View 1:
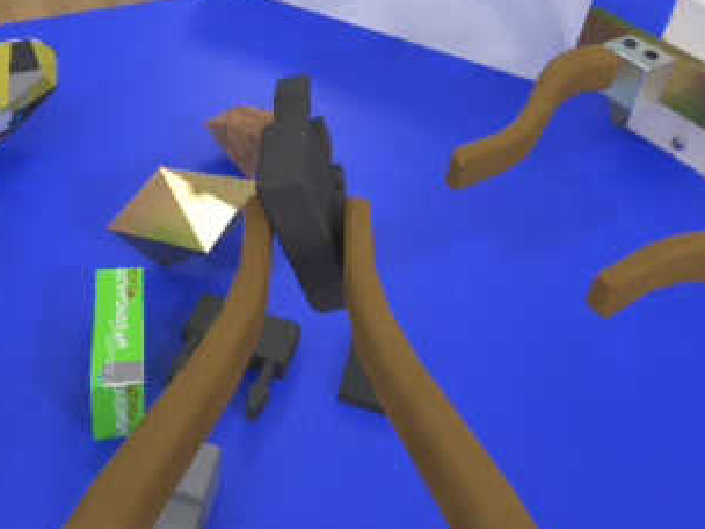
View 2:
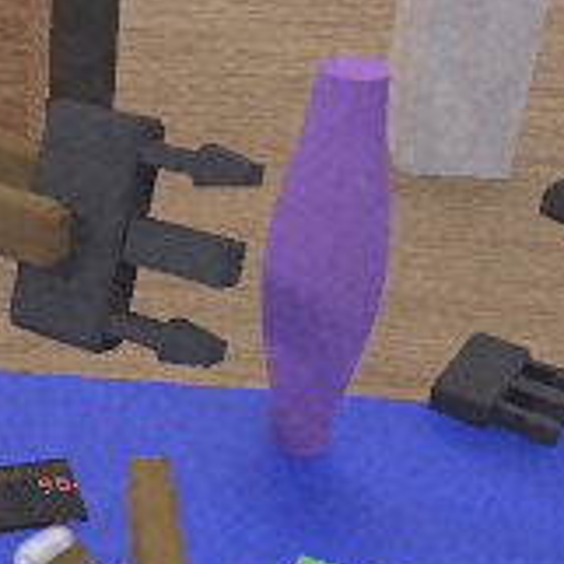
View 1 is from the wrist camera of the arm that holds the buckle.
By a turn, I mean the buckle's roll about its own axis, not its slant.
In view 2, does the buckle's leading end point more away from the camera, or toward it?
toward

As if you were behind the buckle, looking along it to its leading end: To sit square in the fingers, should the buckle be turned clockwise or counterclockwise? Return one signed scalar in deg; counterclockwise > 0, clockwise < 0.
-18

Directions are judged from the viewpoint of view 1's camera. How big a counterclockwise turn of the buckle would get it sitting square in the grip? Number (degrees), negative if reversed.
-18

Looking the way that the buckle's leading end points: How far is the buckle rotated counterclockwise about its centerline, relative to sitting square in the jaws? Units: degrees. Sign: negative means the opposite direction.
18

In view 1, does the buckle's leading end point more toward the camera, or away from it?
away

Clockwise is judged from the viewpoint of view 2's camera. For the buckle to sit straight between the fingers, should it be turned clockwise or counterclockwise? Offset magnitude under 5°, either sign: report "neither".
counterclockwise
